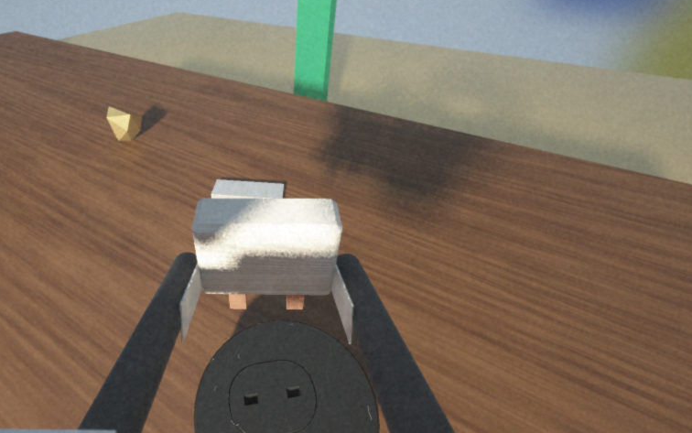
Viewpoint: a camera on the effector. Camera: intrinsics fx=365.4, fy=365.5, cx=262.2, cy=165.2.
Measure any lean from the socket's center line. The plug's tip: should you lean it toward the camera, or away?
toward

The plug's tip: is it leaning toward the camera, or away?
away

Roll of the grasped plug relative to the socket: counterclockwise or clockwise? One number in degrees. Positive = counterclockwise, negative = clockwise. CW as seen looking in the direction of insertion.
-10

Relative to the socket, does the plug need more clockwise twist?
No.

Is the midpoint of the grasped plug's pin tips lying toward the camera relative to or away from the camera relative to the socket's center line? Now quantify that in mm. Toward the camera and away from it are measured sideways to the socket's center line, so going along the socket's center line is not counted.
toward, 2 mm

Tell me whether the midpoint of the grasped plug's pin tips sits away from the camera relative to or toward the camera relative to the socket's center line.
toward

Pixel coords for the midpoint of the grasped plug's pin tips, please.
x=266, y=305

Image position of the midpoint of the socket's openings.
x=272, y=395

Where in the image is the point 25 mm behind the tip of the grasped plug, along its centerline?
x=266, y=265

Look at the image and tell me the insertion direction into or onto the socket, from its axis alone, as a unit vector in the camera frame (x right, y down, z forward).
[0.00, 0.84, 0.54]

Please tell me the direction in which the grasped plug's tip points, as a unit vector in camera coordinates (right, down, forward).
[0.00, 0.80, 0.60]

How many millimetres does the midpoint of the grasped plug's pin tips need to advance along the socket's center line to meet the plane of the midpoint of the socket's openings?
75 mm

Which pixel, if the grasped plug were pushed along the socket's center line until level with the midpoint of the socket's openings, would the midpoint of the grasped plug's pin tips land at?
x=266, y=399

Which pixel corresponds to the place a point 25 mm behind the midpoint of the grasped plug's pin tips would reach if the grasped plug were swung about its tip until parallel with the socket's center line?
x=266, y=260
